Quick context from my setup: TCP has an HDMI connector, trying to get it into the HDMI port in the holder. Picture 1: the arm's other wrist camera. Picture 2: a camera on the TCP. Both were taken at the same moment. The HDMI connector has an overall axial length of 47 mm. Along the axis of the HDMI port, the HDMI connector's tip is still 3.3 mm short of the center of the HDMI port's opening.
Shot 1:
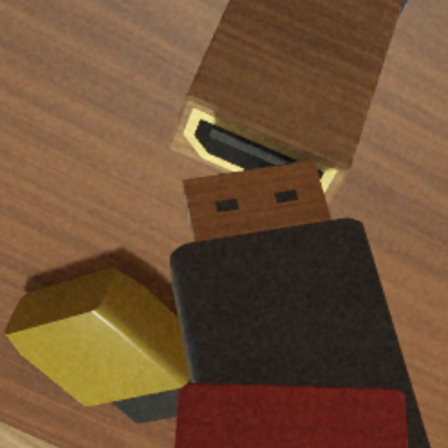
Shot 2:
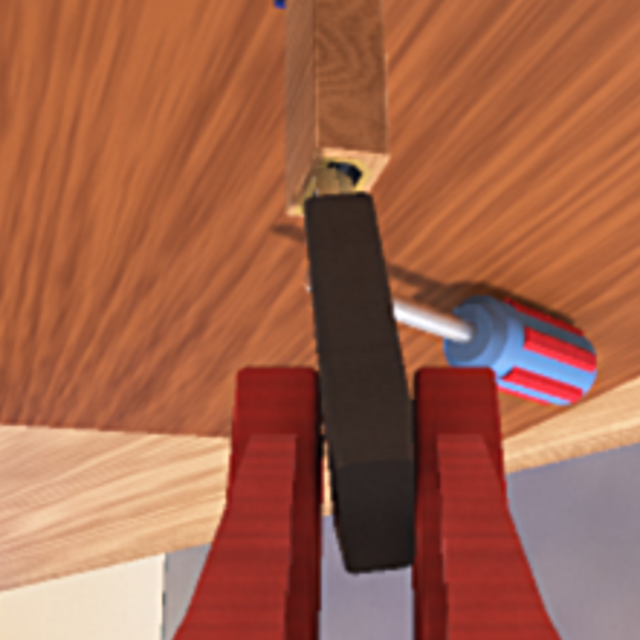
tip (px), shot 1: [248, 180]
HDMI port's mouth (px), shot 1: [256, 158]
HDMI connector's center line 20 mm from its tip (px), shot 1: [289, 344]
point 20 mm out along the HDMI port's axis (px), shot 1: [200, 304]
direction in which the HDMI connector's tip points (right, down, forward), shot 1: [-0.21, -0.84, 0.50]
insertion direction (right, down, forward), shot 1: [0.26, -0.77, 0.58]
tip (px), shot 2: [335, 212]
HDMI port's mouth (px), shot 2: [334, 188]
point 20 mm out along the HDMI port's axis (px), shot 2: [337, 338]
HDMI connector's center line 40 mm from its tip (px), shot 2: [369, 460]
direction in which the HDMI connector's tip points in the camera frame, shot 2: [-0.11, -0.63, 0.77]
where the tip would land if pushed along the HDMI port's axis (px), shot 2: [334, 188]
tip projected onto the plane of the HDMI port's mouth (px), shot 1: [256, 158]

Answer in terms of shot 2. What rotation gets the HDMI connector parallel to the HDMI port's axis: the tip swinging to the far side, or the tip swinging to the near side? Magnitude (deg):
near side, 28 degrees

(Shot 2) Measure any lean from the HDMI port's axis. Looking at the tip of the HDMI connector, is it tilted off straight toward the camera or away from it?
Away

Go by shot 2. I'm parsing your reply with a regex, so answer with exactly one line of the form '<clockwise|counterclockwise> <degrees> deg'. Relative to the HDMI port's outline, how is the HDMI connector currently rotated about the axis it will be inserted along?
counterclockwise 16 deg

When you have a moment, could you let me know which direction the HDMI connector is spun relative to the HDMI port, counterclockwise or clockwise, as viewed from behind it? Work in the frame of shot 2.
Counterclockwise

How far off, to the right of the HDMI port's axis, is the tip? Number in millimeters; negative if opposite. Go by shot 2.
0

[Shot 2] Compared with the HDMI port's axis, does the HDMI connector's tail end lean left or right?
right

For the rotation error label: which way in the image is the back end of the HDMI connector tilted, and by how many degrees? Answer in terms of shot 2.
Right, 4°
